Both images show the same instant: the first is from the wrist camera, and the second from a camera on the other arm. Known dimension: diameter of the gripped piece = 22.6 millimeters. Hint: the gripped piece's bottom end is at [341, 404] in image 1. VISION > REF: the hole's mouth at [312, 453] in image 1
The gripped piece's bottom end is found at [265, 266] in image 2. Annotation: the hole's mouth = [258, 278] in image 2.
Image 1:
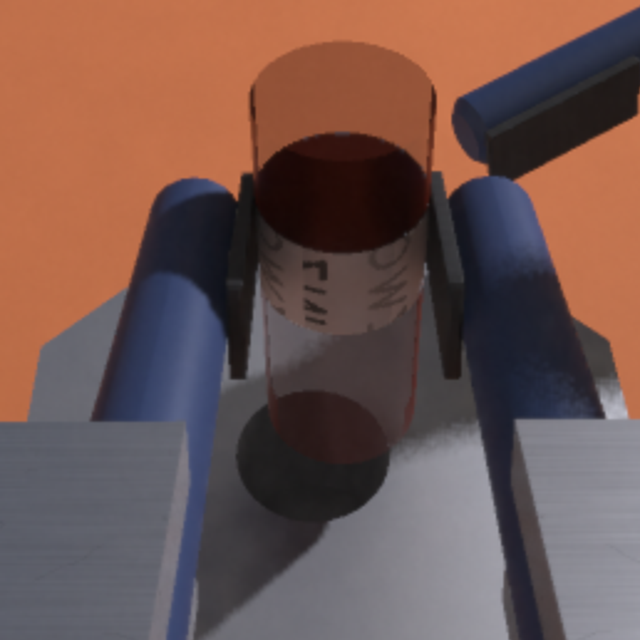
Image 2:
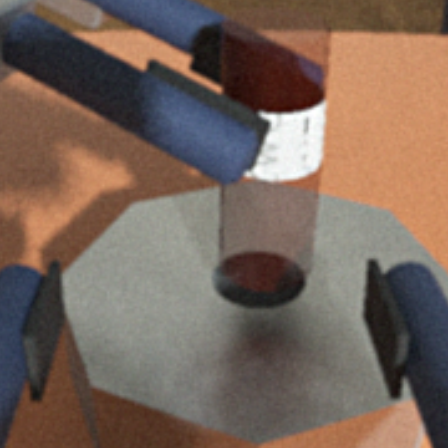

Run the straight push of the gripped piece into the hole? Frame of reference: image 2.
No. Move the gripped piece 1.5 mm left and 5.3 mm to the far side. Then slide it straight in.
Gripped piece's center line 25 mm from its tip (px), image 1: [341, 297]
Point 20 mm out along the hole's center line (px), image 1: [313, 374]
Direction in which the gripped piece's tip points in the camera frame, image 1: [0.01, 0.74, 0.67]
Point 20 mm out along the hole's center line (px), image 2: [261, 212]
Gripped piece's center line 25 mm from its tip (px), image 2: [270, 176]
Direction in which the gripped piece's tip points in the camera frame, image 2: [0.00, 0.82, 0.57]
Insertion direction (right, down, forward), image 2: [0.01, 0.81, 0.58]
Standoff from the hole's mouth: 8.0 mm
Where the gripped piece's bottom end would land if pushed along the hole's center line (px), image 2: [264, 291]
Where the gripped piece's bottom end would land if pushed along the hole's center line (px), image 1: [340, 434]
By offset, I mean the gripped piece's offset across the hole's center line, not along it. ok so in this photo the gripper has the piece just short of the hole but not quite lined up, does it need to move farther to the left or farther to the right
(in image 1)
farther to the left
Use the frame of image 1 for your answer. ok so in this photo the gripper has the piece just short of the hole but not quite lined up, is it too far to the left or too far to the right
too far to the right
